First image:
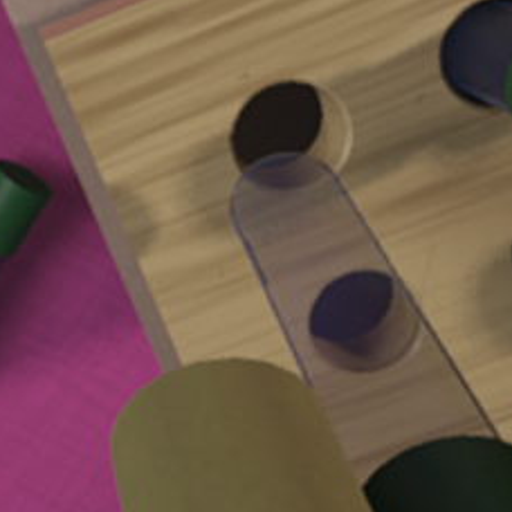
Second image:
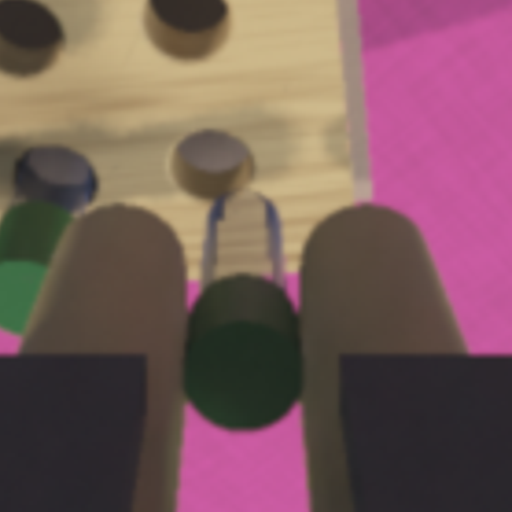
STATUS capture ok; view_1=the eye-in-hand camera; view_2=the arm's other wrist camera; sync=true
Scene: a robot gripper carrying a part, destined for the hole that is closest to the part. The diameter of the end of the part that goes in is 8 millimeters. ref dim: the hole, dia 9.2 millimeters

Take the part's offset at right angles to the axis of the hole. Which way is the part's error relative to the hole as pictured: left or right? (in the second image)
Right
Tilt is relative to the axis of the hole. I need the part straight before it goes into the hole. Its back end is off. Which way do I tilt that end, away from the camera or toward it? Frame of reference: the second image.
Away from the camera.
